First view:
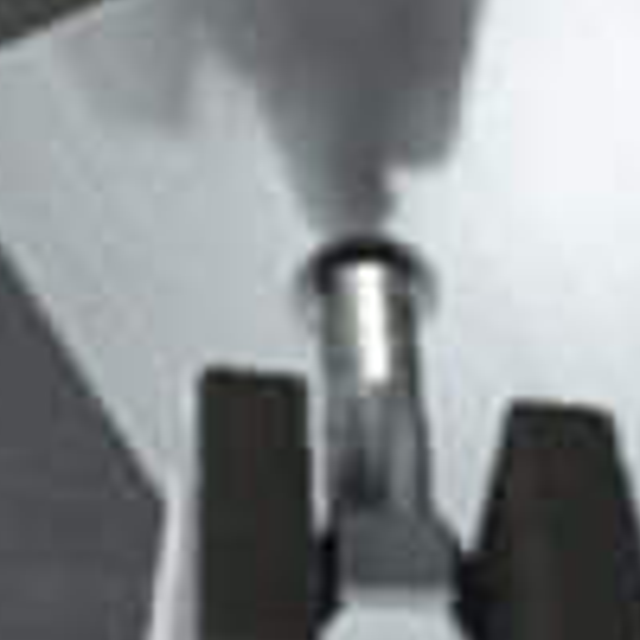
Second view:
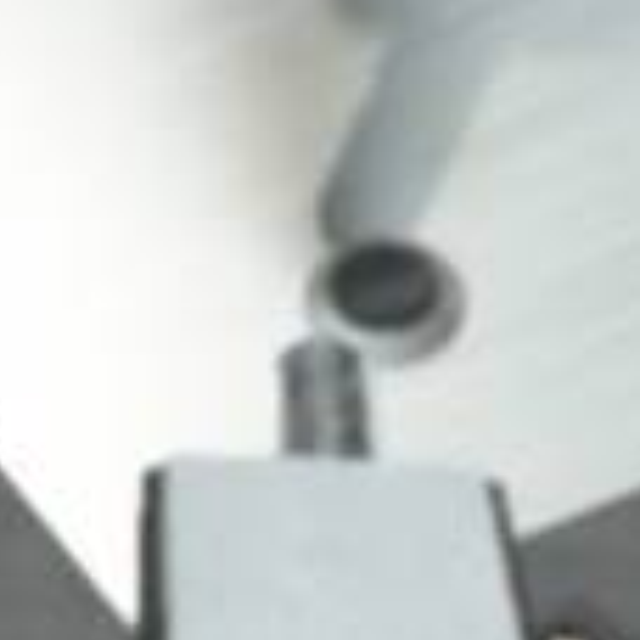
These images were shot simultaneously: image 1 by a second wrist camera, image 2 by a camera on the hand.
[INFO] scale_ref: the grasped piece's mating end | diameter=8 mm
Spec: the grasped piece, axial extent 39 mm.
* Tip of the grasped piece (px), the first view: (368,303)
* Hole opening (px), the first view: (365,296)
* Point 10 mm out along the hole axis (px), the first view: (369,371)
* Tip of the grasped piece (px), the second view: (324,372)
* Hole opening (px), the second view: (384,304)
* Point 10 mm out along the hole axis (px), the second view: (390,391)
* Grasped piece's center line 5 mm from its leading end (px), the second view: (325,418)
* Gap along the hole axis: 8 mm
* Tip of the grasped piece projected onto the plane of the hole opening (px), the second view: (322,307)
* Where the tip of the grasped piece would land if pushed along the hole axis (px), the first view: (365,248)
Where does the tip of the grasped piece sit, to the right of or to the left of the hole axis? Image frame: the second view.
Left
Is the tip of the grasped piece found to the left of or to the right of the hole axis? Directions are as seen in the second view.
Left
